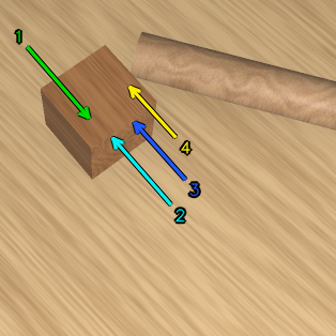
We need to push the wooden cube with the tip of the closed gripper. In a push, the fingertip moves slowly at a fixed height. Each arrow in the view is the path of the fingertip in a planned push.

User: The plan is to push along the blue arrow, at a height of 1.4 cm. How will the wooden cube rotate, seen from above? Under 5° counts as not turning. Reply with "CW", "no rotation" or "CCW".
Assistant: CCW
